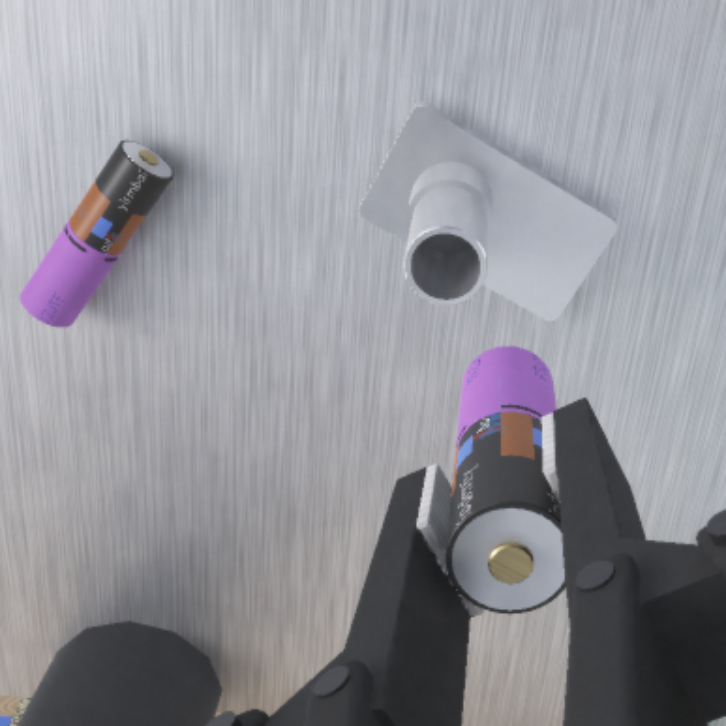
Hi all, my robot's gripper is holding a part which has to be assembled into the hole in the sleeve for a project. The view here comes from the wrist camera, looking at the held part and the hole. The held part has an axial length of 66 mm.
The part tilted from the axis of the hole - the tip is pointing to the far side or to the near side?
far side
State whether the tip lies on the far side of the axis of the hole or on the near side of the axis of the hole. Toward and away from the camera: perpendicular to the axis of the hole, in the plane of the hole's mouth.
near side
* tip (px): (507, 388)
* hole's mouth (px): (445, 267)
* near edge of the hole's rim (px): (446, 233)
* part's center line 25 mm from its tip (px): (508, 441)
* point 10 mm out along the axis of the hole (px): (444, 280)
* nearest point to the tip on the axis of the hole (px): (431, 408)
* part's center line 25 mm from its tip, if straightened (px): (510, 452)
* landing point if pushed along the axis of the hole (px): (501, 251)
